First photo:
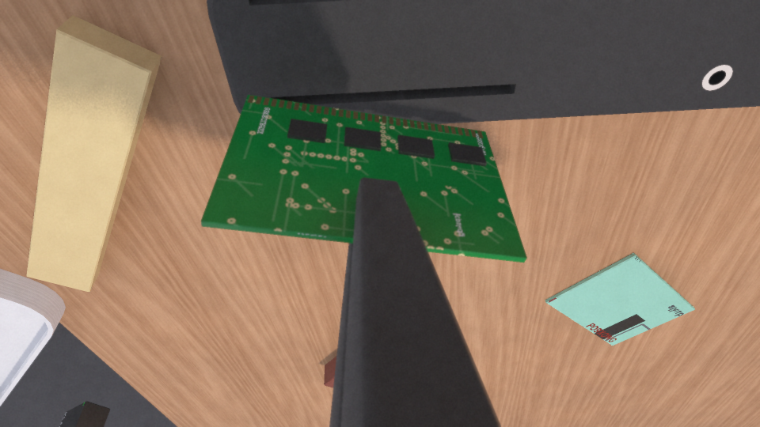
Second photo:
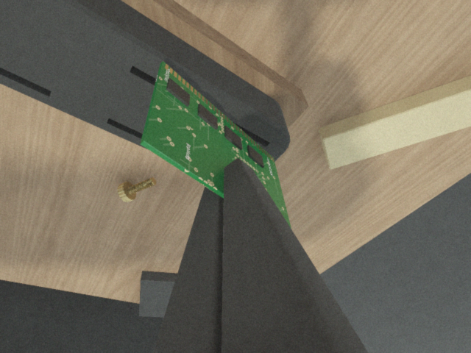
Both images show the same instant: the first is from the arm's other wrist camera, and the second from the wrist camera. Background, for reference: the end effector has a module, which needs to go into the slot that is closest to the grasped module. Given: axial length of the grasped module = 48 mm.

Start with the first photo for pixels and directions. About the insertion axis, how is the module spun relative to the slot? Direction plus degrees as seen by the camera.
CW 13°
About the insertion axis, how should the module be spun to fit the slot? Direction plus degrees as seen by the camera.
CCW 13°
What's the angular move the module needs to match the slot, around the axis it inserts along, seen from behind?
13 degrees counterclockwise
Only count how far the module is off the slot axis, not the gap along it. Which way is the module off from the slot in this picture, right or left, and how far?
Left, 7.0 mm
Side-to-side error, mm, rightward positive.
-7.0 mm
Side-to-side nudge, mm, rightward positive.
7.0 mm
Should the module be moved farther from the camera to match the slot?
No
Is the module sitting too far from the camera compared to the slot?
Yes
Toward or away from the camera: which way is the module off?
Away from the camera
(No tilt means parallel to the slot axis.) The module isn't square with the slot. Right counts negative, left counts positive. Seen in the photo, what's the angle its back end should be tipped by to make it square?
-2°
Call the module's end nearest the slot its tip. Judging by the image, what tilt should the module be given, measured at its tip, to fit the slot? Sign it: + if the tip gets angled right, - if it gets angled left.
-2°
